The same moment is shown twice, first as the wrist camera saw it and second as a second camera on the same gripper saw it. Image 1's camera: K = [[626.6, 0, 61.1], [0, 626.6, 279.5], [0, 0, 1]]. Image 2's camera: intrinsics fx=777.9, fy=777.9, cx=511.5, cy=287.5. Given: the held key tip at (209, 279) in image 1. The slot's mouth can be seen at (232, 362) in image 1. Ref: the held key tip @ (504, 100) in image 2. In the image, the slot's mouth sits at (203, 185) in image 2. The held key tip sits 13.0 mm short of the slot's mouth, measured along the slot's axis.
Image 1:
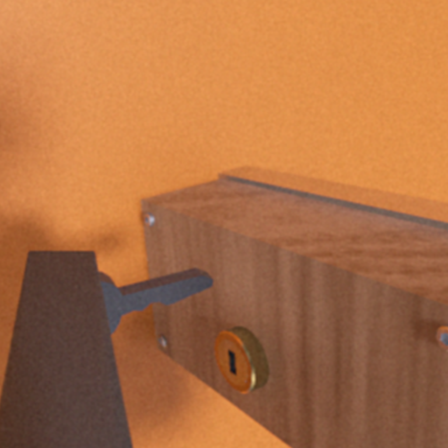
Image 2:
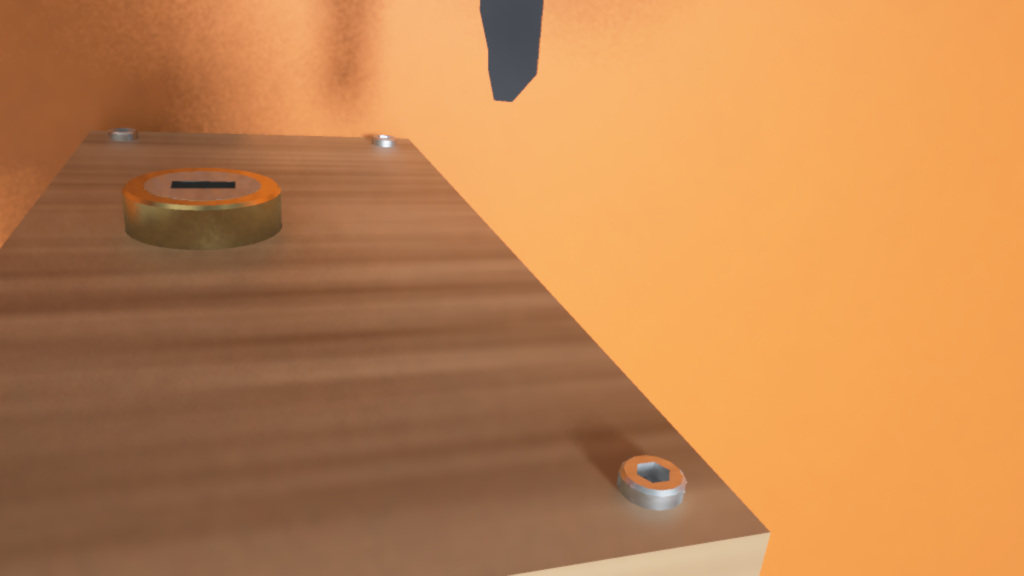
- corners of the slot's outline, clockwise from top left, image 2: (172, 181), (235, 181), (235, 189), (170, 188)
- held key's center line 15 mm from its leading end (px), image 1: (147, 295)
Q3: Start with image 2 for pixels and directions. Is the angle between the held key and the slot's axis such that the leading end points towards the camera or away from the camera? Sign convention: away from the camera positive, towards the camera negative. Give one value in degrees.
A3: -4
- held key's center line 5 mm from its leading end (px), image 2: (507, 52)
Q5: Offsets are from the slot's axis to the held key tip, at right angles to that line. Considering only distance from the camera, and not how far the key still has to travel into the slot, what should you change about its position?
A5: Move it farther from the camera
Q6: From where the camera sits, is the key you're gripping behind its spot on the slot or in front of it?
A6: In front
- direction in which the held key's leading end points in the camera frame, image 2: [-0.08, 0.95, 0.30]
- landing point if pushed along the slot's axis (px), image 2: (493, 216)
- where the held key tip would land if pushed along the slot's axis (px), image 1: (258, 264)
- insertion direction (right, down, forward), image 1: [0.92, -0.27, 0.30]
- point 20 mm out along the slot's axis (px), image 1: (166, 386)
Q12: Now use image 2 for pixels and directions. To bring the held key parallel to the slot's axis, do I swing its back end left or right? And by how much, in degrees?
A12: 0°
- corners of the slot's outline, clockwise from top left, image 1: (228, 348), (235, 353), (236, 376), (229, 371)
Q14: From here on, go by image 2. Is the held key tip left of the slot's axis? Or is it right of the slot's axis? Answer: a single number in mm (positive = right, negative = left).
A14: 32.5
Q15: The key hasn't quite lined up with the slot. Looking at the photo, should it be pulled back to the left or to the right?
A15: It should be pulled back to the left.
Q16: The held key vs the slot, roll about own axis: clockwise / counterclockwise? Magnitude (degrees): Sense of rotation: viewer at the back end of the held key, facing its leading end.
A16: 23° clockwise
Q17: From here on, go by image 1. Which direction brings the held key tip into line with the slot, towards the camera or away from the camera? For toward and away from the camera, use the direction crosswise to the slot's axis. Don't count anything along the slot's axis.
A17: away
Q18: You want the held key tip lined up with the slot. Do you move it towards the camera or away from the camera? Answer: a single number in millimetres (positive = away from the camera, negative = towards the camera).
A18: 26.6
